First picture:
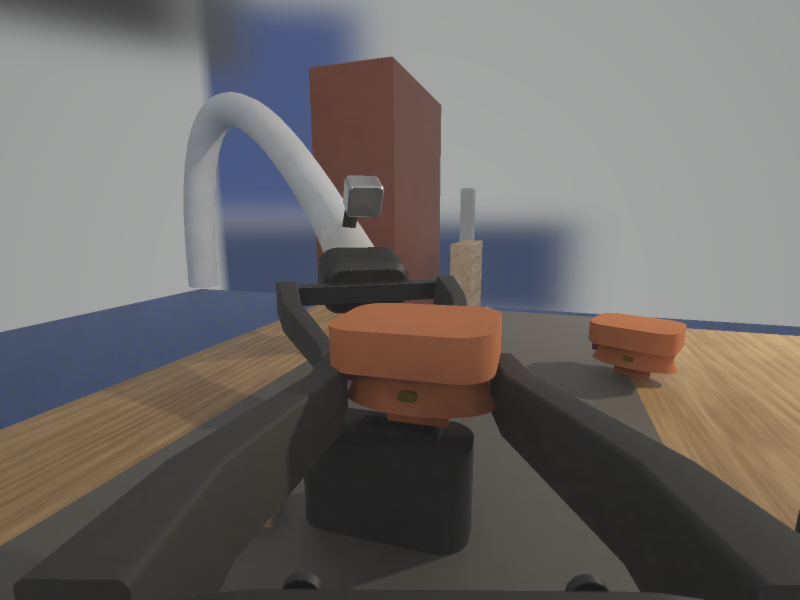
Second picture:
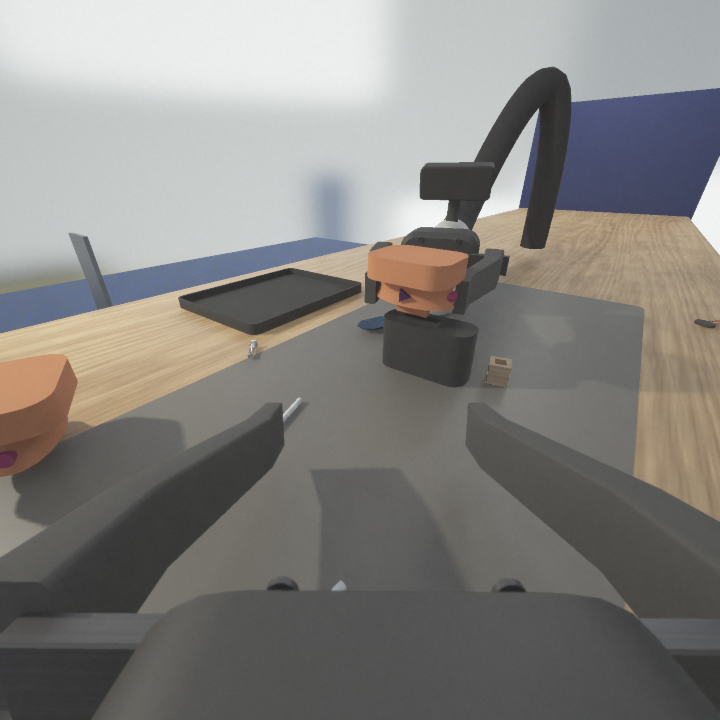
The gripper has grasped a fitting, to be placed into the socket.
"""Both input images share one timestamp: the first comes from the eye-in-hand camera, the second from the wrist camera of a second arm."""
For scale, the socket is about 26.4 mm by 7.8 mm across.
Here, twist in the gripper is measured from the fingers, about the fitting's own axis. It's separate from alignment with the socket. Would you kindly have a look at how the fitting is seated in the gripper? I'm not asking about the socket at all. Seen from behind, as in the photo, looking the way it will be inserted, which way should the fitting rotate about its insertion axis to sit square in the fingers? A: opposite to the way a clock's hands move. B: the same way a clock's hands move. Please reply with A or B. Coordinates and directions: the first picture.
A
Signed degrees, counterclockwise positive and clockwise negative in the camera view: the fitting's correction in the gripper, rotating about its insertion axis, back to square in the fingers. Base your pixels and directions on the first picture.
16°
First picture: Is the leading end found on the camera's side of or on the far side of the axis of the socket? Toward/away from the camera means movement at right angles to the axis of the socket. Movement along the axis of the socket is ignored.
camera's side
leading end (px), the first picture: [418, 421]
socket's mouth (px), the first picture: [400, 424]
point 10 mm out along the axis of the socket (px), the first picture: [400, 400]
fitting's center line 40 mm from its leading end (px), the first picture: [417, 319]
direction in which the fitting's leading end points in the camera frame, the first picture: [0.02, 0.98, 0.19]
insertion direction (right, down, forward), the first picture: [0.01, 0.98, 0.20]
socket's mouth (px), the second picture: [421, 317]
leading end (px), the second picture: [412, 312]
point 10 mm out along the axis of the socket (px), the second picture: [422, 303]
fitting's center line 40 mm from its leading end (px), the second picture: [417, 255]
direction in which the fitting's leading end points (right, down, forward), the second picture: [-0.01, 0.87, 0.49]
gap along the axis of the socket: 2.1 mm
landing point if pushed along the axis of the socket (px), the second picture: [412, 315]
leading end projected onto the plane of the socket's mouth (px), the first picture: [418, 426]
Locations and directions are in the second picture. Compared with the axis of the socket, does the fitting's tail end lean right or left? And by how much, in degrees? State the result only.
0°
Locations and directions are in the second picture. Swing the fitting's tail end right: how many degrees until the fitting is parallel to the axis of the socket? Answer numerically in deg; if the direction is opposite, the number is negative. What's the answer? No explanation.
0
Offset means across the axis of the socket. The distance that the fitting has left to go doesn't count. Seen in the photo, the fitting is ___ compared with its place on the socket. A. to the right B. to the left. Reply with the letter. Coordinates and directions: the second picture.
B
